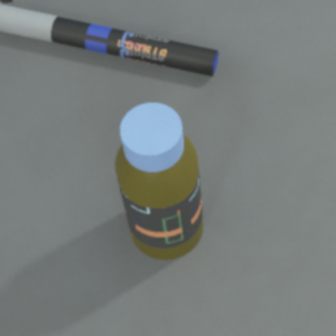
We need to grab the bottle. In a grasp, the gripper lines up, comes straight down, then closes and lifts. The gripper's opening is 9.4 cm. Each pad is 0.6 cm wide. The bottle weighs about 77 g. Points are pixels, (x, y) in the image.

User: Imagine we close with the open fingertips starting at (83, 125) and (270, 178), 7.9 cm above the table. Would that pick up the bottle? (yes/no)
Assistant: yes
